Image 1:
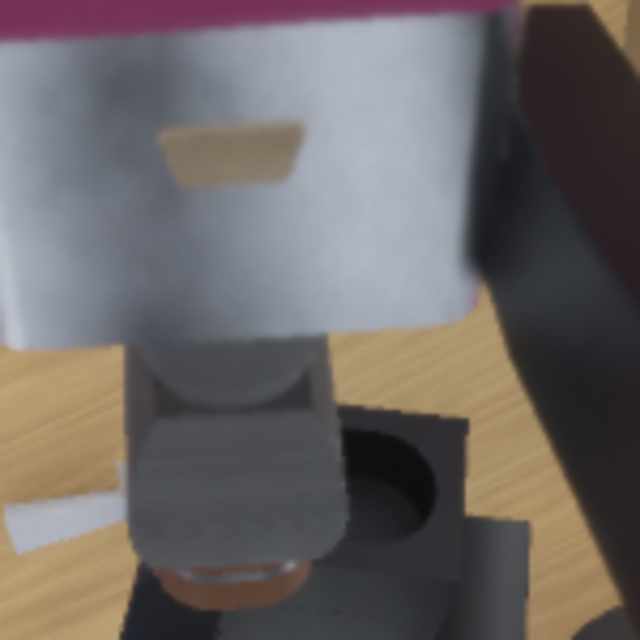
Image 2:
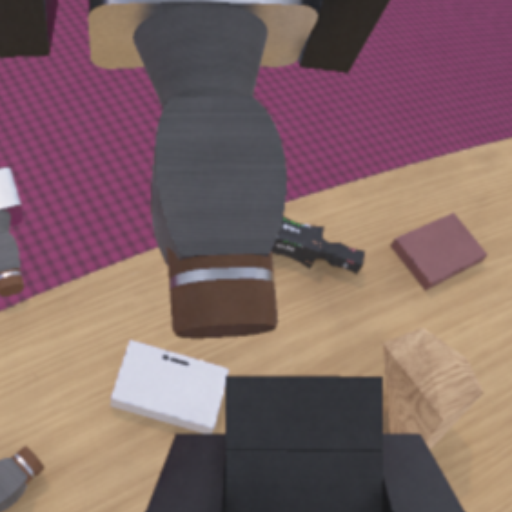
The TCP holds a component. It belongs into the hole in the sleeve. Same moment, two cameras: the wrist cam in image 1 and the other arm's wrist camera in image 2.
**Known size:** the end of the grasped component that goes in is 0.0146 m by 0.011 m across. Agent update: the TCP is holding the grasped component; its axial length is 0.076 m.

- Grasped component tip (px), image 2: (225, 331)
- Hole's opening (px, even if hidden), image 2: (300, 380)
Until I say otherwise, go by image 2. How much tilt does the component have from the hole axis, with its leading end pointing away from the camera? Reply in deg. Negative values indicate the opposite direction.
-2
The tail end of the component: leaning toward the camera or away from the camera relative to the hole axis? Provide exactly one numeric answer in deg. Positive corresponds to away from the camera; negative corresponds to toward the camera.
2
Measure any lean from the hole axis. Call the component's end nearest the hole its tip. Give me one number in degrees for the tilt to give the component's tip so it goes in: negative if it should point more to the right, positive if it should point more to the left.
+4°
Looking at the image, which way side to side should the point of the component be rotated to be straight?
Left
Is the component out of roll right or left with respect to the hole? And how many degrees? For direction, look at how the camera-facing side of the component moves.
Right, 10°
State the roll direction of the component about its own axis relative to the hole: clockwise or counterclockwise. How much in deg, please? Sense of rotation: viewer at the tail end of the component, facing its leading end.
Counterclockwise, 10°
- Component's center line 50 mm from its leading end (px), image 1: (227, 211)
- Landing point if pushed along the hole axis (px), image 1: (228, 585)
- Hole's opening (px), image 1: (354, 484)
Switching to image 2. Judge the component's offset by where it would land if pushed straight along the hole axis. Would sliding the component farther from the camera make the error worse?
No
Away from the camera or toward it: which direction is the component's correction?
Away from the camera.
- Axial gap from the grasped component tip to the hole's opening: 5.8 mm
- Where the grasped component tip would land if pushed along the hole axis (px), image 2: (225, 373)
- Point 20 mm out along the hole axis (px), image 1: (382, 377)
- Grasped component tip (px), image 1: (232, 559)
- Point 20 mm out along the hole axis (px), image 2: (298, 254)
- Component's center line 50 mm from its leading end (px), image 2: (199, 25)
